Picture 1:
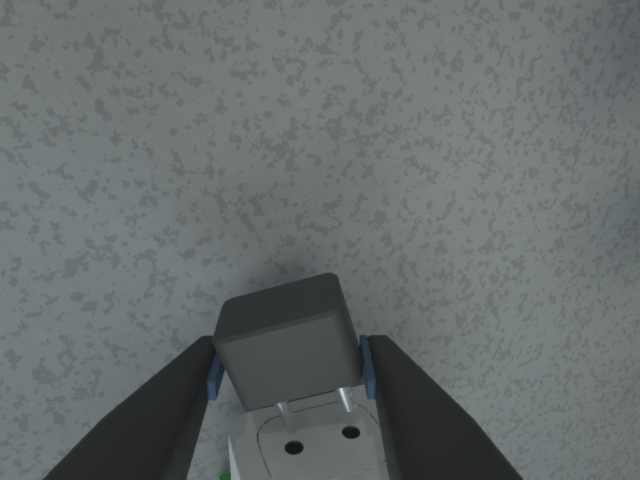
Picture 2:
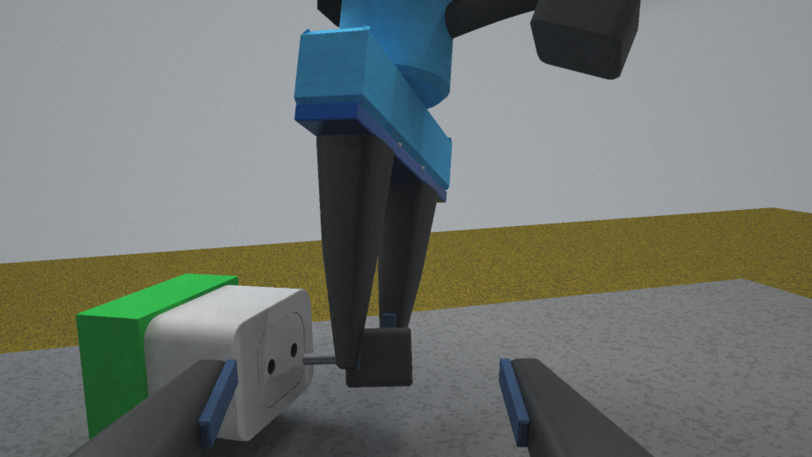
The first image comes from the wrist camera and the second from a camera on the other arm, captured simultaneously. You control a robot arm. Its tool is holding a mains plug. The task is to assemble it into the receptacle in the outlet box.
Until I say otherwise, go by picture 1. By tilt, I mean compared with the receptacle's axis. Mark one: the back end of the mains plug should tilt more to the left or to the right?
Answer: right
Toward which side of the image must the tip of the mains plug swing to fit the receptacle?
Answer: Left
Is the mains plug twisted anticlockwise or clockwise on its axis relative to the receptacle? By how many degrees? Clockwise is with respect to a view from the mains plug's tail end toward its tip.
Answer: Clockwise, 19.8 degrees
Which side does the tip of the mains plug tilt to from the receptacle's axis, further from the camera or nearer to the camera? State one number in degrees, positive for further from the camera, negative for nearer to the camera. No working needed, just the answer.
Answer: 6.4
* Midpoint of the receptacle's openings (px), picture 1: (323, 439)
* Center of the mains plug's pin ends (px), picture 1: (319, 414)
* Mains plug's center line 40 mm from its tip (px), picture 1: (278, 308)
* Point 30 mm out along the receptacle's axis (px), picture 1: (323, 356)
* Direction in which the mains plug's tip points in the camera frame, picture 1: [0.28, 0.87, 0.40]
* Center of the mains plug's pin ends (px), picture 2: (306, 358)
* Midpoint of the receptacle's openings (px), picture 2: (283, 358)
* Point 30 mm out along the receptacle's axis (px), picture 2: (353, 364)
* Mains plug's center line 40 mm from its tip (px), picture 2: (408, 356)
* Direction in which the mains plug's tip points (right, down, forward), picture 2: [-1.00, 0.03, 0.02]
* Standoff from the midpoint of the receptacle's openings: 10 mm
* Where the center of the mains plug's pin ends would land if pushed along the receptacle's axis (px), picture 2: (284, 356)
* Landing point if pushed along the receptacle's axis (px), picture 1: (319, 440)
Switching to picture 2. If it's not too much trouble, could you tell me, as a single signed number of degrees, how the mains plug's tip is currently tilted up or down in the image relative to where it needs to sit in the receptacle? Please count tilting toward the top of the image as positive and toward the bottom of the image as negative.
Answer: -6.5°
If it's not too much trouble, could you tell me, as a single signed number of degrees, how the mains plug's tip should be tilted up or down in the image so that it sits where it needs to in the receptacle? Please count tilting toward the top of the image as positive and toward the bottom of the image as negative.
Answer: +6.5°
